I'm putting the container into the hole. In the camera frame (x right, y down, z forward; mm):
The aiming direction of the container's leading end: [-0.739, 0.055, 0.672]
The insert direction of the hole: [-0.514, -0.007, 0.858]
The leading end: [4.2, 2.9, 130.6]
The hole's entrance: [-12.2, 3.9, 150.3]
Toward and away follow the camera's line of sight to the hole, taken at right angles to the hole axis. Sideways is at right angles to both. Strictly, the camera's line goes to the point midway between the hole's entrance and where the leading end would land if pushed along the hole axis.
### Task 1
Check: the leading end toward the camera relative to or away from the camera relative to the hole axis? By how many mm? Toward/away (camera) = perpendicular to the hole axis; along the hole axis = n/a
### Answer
away, 4 mm
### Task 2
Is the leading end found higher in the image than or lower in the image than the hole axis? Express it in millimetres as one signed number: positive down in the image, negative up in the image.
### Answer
-1
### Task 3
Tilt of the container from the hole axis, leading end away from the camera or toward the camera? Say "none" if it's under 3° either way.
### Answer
toward
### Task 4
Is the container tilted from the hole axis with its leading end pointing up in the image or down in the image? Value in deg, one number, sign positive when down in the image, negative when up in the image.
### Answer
5
